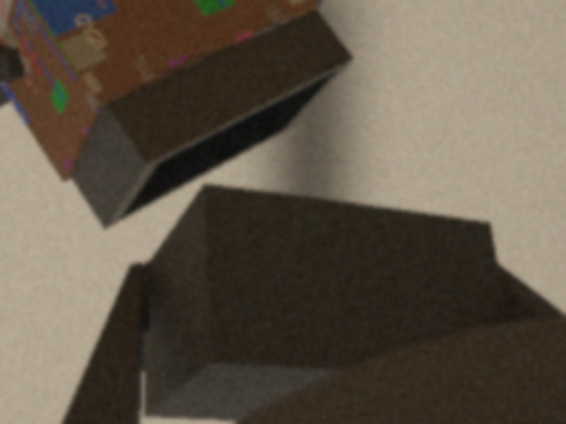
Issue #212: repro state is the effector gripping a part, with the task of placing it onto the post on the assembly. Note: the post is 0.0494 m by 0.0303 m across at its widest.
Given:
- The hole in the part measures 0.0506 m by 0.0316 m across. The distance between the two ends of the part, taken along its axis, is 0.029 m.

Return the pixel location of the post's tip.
[229, 144]

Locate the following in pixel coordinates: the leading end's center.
[313, 245]

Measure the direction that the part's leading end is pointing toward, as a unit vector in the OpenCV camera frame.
[-0.01, -0.92, 0.40]

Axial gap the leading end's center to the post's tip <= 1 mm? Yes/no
no

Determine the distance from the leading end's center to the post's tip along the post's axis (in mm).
24.6 mm

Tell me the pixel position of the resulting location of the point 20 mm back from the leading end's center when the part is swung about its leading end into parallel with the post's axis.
[373, 336]

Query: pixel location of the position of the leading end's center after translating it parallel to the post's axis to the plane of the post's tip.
[238, 136]

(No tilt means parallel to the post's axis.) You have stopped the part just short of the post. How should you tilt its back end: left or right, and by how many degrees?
Right, 26°

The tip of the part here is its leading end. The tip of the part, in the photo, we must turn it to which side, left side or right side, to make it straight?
left

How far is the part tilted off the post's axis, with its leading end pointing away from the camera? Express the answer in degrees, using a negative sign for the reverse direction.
24

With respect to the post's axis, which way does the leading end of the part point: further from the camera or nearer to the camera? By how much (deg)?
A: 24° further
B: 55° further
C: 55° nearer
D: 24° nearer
A

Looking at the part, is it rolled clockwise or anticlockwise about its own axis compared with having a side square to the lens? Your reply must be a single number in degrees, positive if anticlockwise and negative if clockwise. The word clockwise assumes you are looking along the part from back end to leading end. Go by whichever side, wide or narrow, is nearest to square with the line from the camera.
-28

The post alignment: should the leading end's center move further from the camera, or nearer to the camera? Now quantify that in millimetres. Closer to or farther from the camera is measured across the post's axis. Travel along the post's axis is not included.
Hard to tell from this view: probably between 0.0 mm and 11.0 mm further. I'd look again from closer, or from another side.

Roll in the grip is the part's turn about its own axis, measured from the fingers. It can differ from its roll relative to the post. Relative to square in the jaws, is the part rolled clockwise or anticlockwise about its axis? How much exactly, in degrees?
clockwise, 17°

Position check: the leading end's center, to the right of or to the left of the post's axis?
right

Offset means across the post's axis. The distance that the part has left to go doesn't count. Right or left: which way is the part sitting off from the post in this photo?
right
